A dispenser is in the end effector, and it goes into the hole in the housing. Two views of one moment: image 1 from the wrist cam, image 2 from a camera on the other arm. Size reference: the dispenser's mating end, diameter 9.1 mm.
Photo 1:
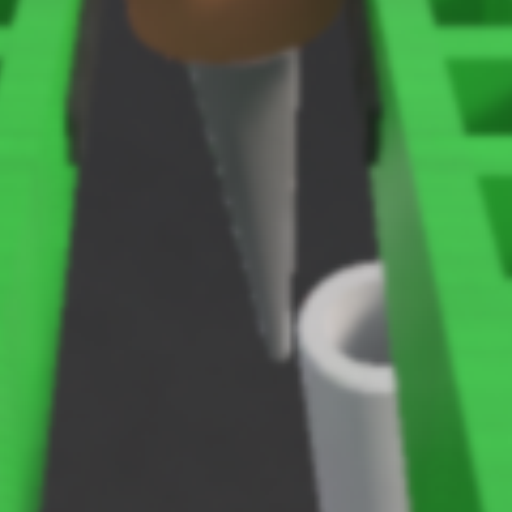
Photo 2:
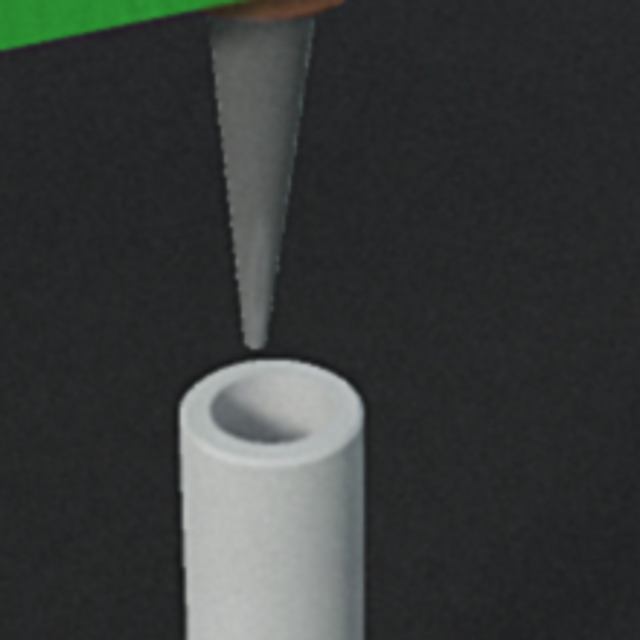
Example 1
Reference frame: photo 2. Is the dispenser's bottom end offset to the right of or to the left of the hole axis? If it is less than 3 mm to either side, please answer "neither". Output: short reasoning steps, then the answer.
Tip at (255, 342), hole at (271, 408)
Gap along the axis ≈ 0.3 mm
Pushed straight in, it lands at (255, 345)
Its miss has a component of 14.2 px to the left
Scale that way ≈ 12.02 px/mm
Offset = 14.2 / 12.02 = 1.2 mm
=> neither
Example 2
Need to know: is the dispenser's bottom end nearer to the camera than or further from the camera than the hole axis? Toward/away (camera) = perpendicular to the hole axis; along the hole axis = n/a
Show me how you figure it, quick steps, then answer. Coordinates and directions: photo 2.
Photo 2: tip at (255, 342), hole at (271, 408)
Photo 1: tip at (278, 352), hole at (383, 321)
Let g be the gap along the axis, d the offset away from photo 2's camera, and s the offset to the right in photo 2
s ≈ -1.2 mm
In photo 2 it looks 5.5 mm out along the axis: 0.83 g + 0.56 d = 5.5
In photo 1 it looks -9.1 mm across the axis (right is positive): -0.98 d - 0.19 s = -9.1
Solving: g = 0.2 mm, d = 9.5 mm
=> further
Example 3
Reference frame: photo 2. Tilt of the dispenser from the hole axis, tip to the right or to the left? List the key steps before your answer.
Tip at (255, 342)
20 mm back along its center line: (259, 136)
If it were straight, that would be at (251, 134)
The difference has a component of 8.3 px to the right
At about 12.28 px/mm, that's 8.3 / 12.28 = 0.7 mm
Its back end leans asin(0.7 / 20) = 2° that way, so its tip points to the left
=> left
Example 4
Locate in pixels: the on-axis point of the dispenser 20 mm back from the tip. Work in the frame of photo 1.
(255, 163)
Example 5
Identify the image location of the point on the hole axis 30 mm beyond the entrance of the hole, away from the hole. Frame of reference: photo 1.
(355, 36)
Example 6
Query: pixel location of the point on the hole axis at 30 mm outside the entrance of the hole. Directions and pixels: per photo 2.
(264, 79)
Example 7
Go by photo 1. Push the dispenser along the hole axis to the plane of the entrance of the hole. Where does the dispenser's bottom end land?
(278, 354)
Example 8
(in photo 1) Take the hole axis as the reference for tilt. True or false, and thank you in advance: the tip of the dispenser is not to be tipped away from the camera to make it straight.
False
